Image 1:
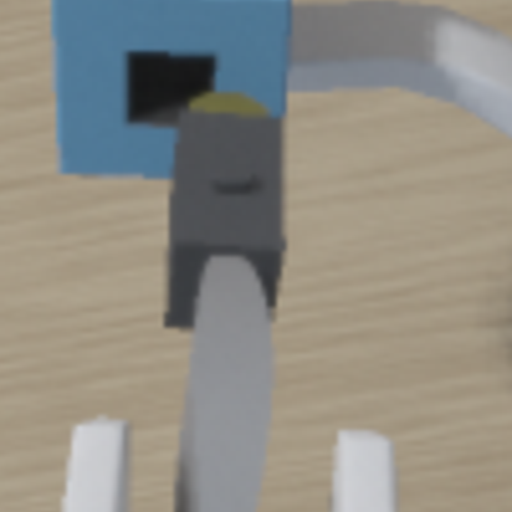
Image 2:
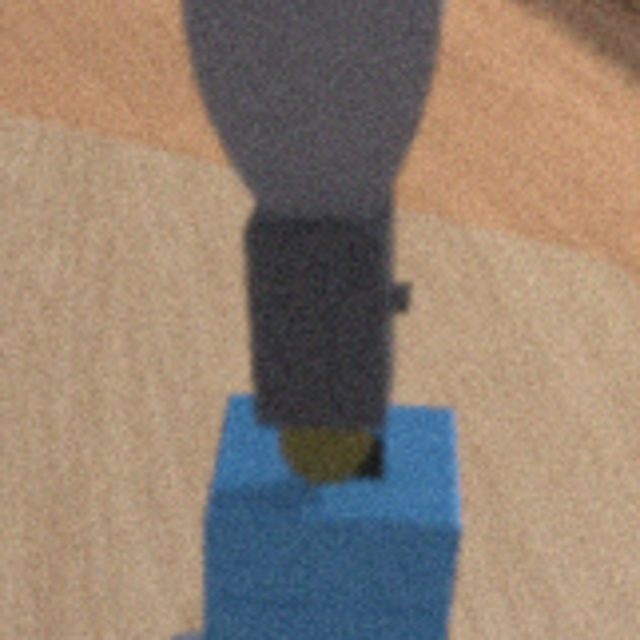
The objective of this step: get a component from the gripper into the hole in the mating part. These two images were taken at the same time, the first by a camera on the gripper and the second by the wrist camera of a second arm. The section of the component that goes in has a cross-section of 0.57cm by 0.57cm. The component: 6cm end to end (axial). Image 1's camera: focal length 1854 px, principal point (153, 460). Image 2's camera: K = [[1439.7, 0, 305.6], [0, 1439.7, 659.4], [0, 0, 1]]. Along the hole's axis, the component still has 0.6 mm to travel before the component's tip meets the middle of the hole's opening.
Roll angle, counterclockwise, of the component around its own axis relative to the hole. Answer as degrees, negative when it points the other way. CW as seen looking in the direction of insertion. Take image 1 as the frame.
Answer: -4
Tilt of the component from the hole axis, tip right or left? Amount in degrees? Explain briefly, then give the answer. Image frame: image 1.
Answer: Tip at (226, 104)
30 mm back along its center line: (221, 417)
If it were straight, that would be at (208, 391)
The difference has a component of 15.6 px right
At about 15.68 px/mm, that's 15.6 / 15.68 = 1.0 mm
Its back end leans asin(1.0 / 30) = 2° that way, so its tip points left
Final answer: Left, 2°
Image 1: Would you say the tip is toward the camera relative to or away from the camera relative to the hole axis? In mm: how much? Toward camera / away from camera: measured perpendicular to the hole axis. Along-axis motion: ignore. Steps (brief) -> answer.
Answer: Image 1: tip at (226, 104), hole at (170, 90)
Image 2: tip at (328, 476), hole at (337, 454)
Let g be the gap along the axis, d the offset away from image 1's camera, and s the offset to the right in image 1
s ≈ 4.2 mm
In image 1 it looks 0.6 mm out along the axis: 0.59 g + 0.8 d - 0.02 s = 0.6
In image 2 it looks -1.5 mm out along the axis: 0.87 g + 0.02 d - 0.49 s = -1.5
Solving: g = 0.6 mm, d = 0.4 mm
Final answer: Away, 0.4 mm
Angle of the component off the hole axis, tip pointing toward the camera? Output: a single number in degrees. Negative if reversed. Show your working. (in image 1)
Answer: Tip at (226, 104)
30 mm back along its center line: (221, 417)
If it were straight, that would be at (208, 391)
The difference has a component of 25.4 px away from the camera
At about 10.94 px/mm, that's 25.4 / 10.94 = 2.3 mm
Its back end leans asin(2.3 / 30) = 4° that way, so its tip points toward the camera
Final answer: 4
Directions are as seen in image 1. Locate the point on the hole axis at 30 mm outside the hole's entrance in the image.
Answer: (143, 375)
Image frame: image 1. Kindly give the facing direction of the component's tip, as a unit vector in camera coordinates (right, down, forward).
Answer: [0.03, -0.79, 0.61]
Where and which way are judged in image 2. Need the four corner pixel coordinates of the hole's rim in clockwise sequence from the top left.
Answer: (295, 429), (383, 435), (382, 480), (290, 474)
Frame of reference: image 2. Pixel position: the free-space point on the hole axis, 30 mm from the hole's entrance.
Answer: (369, 5)
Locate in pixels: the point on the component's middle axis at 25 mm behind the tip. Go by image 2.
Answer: (318, 106)
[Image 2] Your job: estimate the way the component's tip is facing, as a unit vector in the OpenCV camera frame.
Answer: [0.03, 0.77, 0.63]
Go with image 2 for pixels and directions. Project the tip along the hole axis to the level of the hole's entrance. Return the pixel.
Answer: (327, 484)
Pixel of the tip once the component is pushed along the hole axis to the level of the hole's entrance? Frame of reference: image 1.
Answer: (226, 99)
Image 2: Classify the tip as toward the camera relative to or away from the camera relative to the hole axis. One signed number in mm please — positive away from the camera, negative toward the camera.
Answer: -4.2
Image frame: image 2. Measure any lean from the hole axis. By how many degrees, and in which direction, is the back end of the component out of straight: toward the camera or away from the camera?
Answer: 2°, toward the camera
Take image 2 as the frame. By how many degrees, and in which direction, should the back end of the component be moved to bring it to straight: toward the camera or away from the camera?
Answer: 2°, away from the camera
